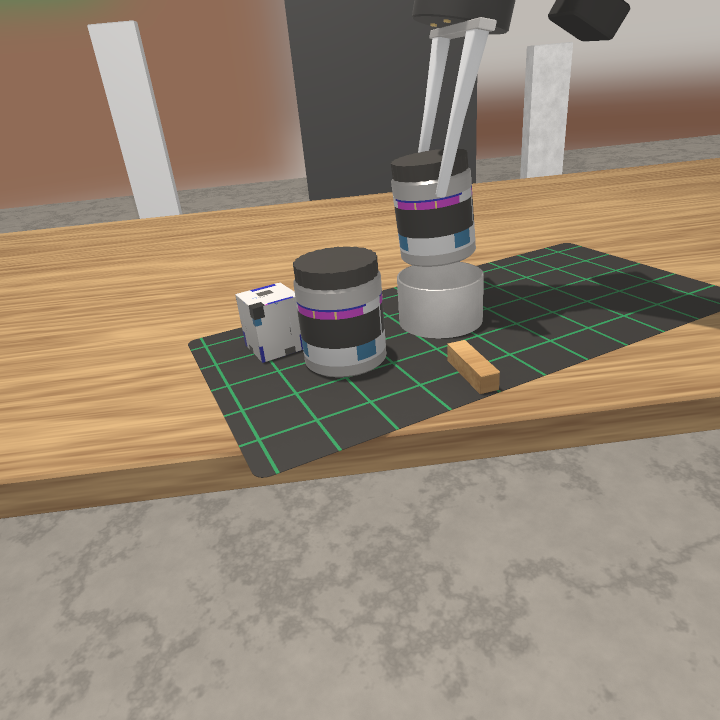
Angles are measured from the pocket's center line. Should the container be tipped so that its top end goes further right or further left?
right
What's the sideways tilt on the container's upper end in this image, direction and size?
Left, 4°
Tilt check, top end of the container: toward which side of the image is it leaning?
Left
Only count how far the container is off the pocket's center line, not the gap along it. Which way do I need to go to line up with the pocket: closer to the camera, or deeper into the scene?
Closer to the camera.
